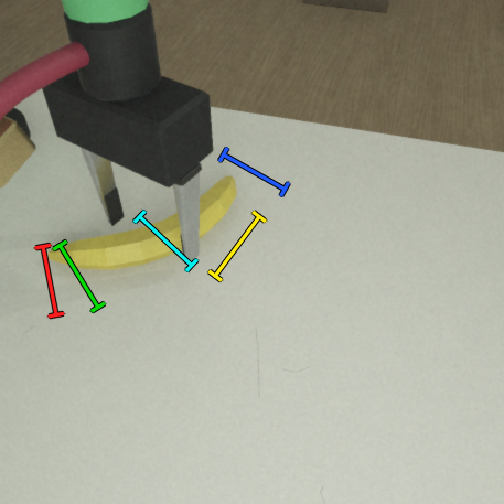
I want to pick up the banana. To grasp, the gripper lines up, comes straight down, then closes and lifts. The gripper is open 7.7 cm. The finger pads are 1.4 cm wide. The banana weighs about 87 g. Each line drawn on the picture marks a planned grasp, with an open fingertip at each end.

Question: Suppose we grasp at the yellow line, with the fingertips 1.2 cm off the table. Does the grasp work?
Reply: No
